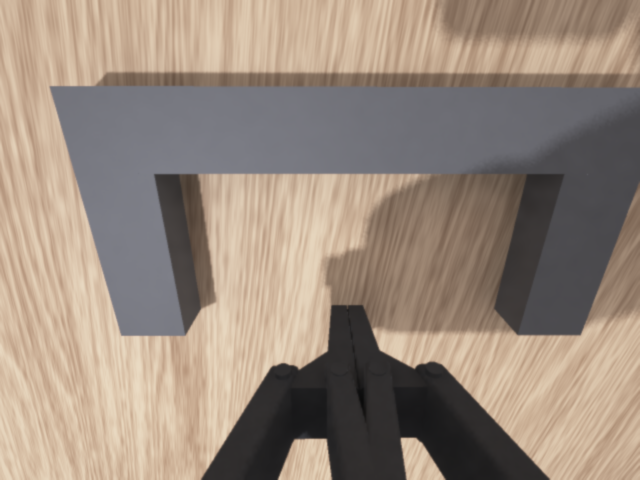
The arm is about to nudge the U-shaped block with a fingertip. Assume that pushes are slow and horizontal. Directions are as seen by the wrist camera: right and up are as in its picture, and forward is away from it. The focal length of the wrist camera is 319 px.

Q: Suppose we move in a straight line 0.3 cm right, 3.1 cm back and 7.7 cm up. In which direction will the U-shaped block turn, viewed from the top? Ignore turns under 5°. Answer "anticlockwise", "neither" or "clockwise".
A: neither

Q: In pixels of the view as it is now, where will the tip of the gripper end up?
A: [366, 84]

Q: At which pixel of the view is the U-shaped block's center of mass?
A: [355, 185]

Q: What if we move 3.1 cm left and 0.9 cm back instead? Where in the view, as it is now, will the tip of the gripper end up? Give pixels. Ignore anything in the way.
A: [261, 332]
